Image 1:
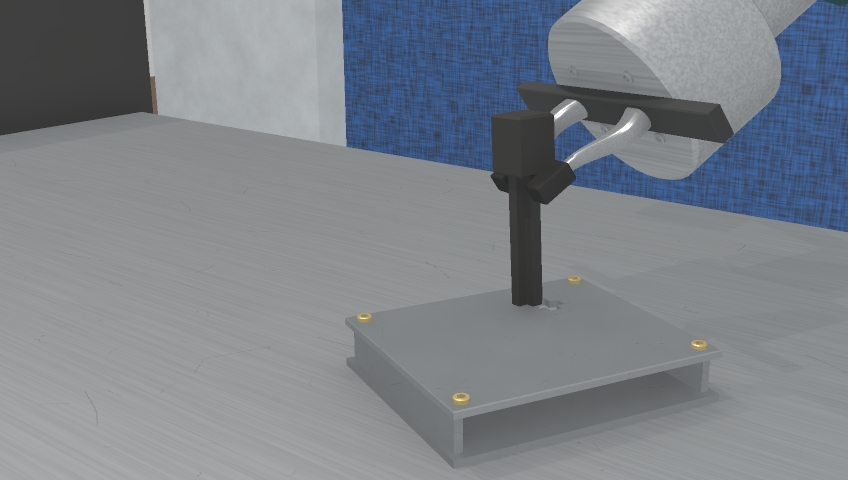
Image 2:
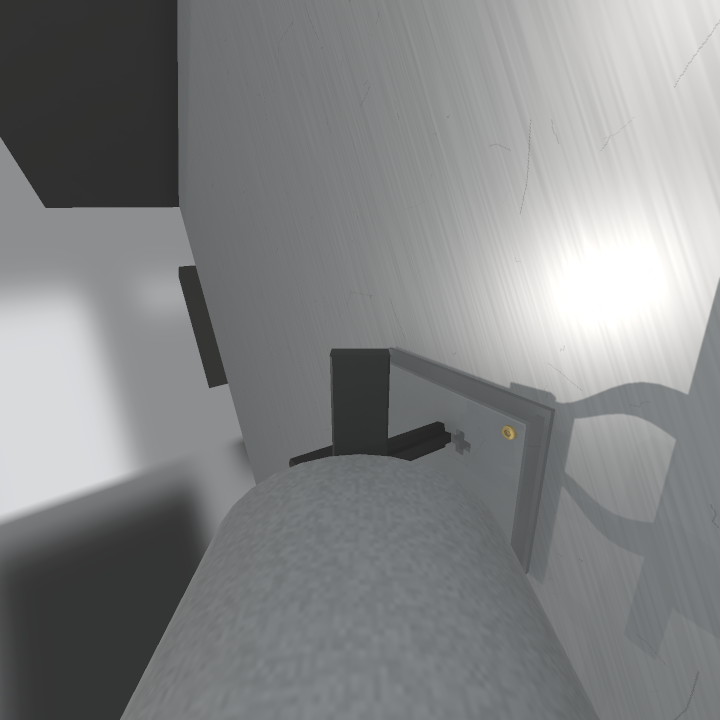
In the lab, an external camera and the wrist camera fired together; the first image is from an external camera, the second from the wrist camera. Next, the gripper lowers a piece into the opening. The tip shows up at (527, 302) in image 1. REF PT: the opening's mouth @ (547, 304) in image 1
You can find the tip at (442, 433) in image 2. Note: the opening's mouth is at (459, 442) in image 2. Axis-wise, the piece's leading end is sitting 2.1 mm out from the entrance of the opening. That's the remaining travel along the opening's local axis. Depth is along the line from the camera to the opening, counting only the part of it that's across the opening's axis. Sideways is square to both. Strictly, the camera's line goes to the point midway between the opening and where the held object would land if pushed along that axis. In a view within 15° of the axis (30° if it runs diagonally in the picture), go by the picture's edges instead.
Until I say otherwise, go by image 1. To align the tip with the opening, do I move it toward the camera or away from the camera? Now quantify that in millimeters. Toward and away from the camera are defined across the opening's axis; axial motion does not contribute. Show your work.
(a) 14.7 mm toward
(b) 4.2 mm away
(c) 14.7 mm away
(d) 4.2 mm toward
Image 1: tip at (527, 302), opening at (547, 304)
Image 2: tip at (442, 433), opening at (459, 442)
Let g be the gap along the axis, d the offset away from image 1's camera, and s the offset to the right in image 1
s ≈ -7.7 mm
In image 1 it looks 0.5 mm out along the axis: 0.94 g + 0.35 d = 0.5
In image 2 it looks 5.2 mm out along the axis: 0.77 g - 0.62 d - 0.13 s = 5.2
Solving: g = 2.1 mm, d = -4.2 mm
=> b
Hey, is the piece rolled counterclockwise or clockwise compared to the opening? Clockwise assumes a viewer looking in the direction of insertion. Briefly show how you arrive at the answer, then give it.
Across its tip, its midline runs from (515, 305) to (538, 299)
Matched to the opening, that would run from (514, 305) to (540, 299)
So it's rolled about 10° counterclockwise
=> Counterclockwise
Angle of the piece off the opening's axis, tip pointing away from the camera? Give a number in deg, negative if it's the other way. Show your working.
If it were straight, the piece would be seen about 70° from end-on
It's seen about 72° from end-on
Its tail end leans 72 - 70 = 2° away from the camera, so its tip points toward the camera
=> -2
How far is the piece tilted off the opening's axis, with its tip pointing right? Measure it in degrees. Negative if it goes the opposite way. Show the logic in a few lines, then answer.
Tip at (527, 302)
50 mm back along its center line: (523, 170)
If it were straight, that would be at (530, 172)
The difference has a component of 6.5 px left
At about 2.78 px/mm, that's 6.5 / 2.78 = 2.3 mm
Its tail end leans asin(2.3 / 50) = 3° that way, so its tip points right
=> 3
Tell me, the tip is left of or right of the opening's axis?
Left
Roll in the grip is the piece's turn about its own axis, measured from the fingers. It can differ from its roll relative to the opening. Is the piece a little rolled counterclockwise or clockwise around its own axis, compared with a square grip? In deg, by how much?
Counterclockwise, 10°
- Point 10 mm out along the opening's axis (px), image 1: (548, 279)
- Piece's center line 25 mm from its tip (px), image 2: (399, 449)
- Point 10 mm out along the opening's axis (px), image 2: (443, 450)
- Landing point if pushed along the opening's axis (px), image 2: (445, 432)
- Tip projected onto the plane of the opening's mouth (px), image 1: (527, 307)
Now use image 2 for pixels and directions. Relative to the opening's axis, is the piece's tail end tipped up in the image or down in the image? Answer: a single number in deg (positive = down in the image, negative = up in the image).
-3
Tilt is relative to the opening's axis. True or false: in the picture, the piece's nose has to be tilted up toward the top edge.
True
